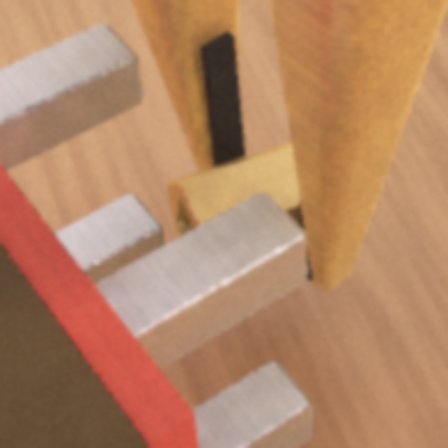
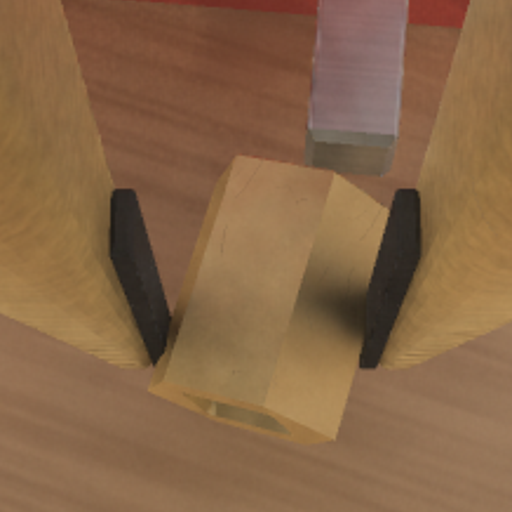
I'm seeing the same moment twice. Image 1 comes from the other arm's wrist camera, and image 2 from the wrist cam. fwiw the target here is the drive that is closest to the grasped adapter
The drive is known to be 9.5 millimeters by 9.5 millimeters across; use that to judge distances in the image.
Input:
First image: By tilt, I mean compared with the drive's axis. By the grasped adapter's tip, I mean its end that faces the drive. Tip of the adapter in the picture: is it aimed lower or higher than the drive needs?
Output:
higher
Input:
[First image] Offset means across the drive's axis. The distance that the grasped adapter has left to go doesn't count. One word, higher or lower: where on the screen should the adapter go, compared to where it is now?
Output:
higher
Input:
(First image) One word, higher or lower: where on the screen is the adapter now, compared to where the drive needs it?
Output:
lower
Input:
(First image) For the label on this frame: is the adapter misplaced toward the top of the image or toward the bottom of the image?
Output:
Bottom
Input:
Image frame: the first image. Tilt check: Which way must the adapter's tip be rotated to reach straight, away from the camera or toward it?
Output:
The tip must be rotated 5° toward the camera.
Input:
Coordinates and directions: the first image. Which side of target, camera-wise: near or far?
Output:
Near.
